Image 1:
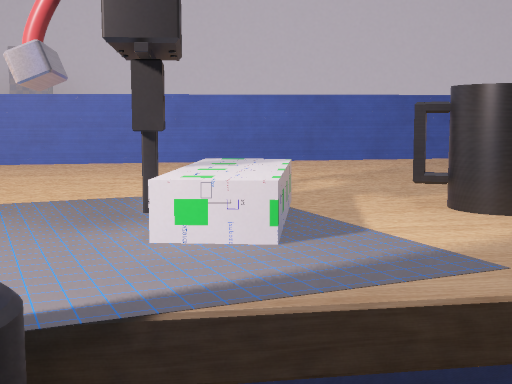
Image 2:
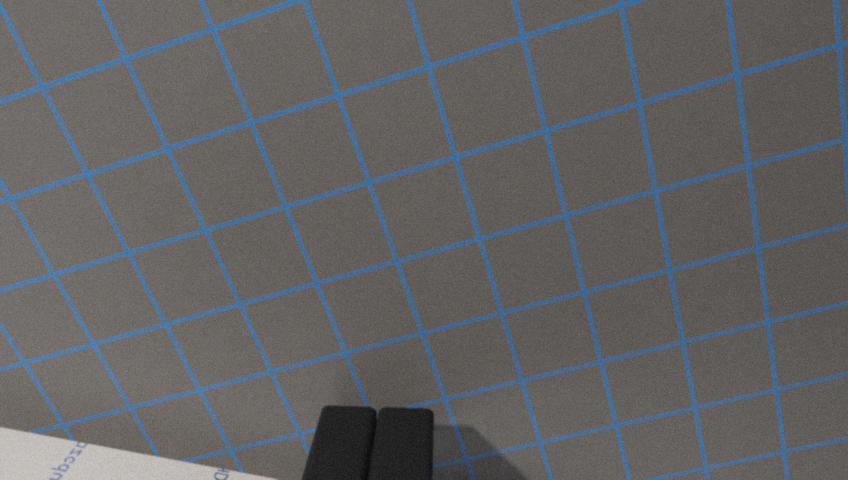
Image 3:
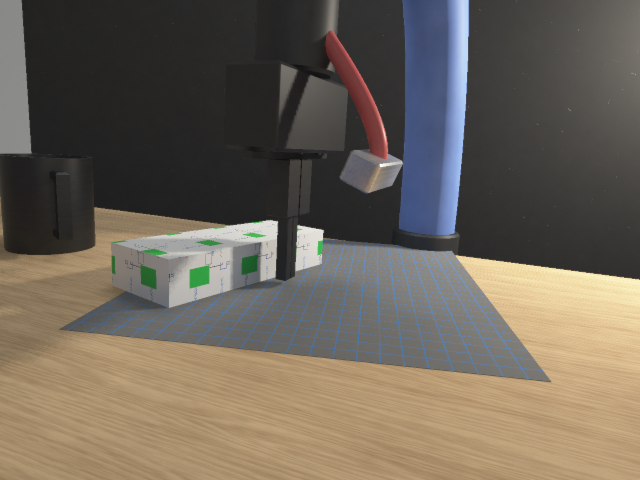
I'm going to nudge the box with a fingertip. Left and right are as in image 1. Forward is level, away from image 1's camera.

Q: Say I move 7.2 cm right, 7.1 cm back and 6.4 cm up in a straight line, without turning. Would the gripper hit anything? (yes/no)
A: yes
